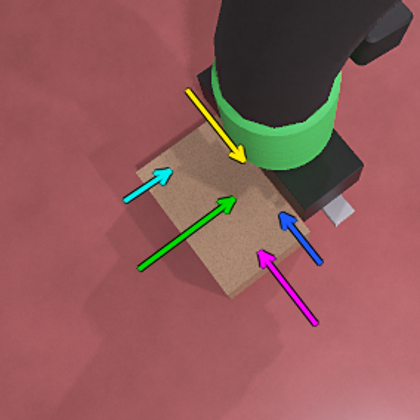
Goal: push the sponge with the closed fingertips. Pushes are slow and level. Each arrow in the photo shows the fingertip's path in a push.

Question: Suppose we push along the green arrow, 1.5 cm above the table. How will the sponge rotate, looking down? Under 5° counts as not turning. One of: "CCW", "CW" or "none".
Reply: none
